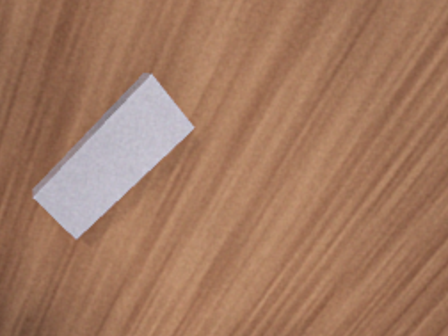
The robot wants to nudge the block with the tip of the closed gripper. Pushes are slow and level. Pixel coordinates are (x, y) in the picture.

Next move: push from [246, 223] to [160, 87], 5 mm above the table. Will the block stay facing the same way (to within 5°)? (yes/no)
no
